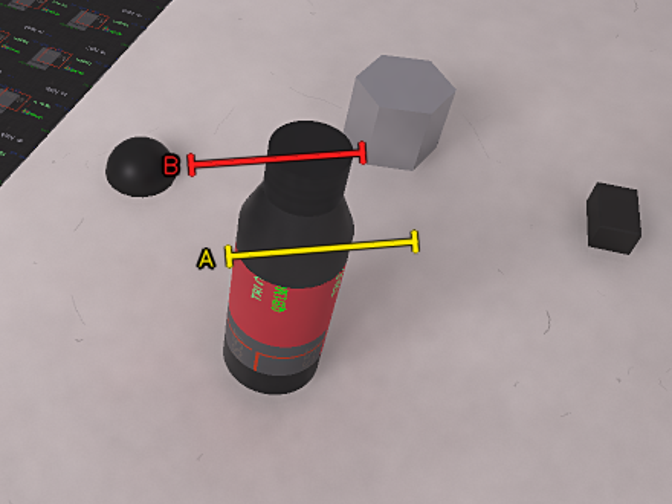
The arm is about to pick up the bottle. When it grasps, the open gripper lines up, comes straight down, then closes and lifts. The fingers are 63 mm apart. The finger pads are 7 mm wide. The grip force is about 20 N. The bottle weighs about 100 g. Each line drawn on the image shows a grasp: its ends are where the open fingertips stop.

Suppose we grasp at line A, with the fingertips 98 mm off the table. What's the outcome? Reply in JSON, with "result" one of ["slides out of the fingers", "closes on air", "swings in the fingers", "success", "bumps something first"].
{"result": "closes on air"}
